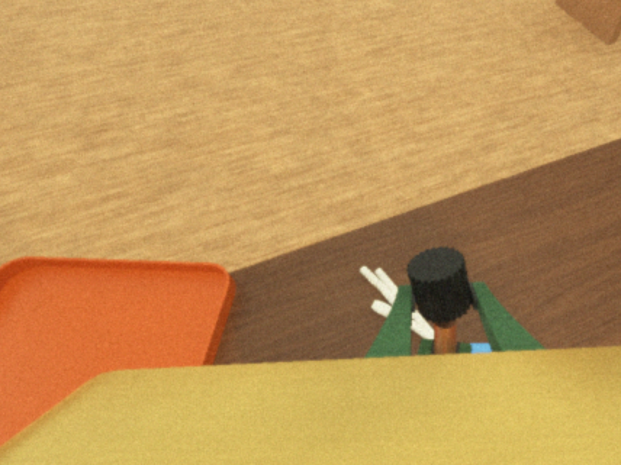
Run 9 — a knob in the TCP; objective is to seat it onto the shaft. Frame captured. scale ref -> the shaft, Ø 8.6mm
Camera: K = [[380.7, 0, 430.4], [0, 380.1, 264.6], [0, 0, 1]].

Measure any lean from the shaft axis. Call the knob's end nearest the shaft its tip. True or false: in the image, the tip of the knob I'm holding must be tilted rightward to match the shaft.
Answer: False

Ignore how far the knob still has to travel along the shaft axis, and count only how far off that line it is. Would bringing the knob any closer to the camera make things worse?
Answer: No
